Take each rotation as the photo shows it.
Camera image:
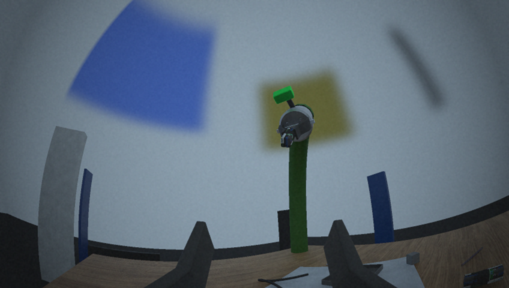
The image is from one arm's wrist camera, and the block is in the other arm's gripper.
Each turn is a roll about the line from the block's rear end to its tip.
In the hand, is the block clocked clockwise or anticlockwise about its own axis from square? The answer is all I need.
clockwise
